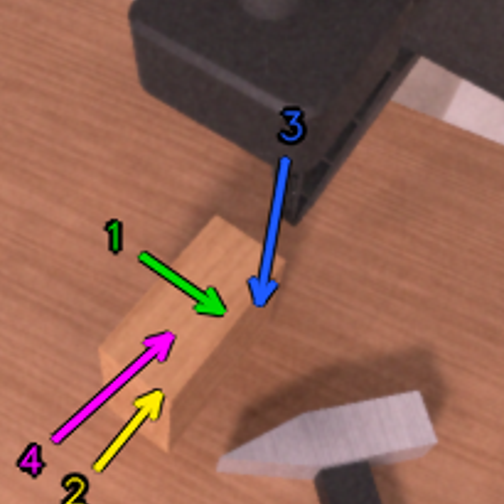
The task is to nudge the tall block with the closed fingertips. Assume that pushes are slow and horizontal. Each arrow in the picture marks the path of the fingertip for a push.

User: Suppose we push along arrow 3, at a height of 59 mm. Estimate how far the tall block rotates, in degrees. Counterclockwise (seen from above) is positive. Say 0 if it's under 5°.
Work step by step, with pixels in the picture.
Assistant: The push goes from (285, 160) to (259, 301).
In the picture, it goes mostly down.
The center of mass is at (191, 338). Projected to the push's height, it's at (193, 309).
The push's line passes right of the center of mass.
Pushing down, right of the center of mass, turns it clockwise.
Answer: -19
